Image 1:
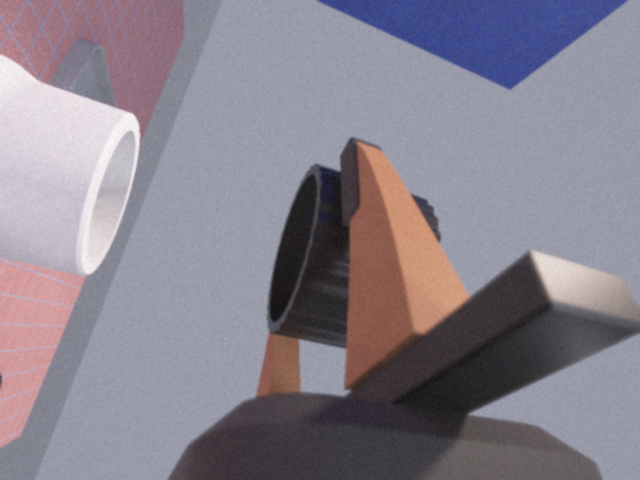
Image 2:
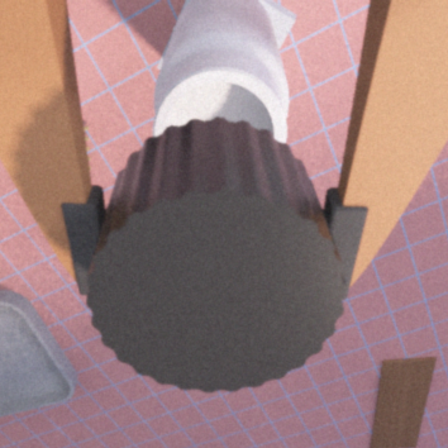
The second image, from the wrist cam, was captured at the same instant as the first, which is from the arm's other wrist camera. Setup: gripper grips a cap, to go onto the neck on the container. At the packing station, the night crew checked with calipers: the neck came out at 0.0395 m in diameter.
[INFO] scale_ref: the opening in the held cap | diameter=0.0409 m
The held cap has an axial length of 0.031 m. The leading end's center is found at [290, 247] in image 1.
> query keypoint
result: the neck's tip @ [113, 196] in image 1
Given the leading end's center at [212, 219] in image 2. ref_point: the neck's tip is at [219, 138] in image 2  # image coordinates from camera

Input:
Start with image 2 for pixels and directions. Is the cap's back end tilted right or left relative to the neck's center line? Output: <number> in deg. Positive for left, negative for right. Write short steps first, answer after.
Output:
Leading end at [212, 219]
30 mm back along its center line: [215, 302]
If it were straight, that would be at [207, 305]
The difference has a component of 8.0 px right
At about 5.46 px/mm, that's 8.0 / 5.46 = 1.5 mm
Its back end leans asin(1.5 / 30) = 3° that way, so its leading end points left
Final answer: -3
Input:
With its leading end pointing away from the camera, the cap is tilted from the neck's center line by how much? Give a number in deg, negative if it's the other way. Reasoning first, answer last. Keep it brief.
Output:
If it were straight, the cap would be seen about 31° from end-on
It's seen about 30° from end-on
Its back end leans 31 - 30 = 1° towards the camera, so its leading end points away from the camera
Final answer: 1
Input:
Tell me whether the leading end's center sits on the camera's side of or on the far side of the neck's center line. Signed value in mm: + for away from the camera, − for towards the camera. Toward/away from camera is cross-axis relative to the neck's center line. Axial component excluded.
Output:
0.2
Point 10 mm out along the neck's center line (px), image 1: [157, 208]
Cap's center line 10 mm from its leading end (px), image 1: [325, 256]
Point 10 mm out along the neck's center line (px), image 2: [218, 153]
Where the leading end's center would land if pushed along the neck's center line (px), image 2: [217, 139]
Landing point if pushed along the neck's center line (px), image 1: [114, 197]
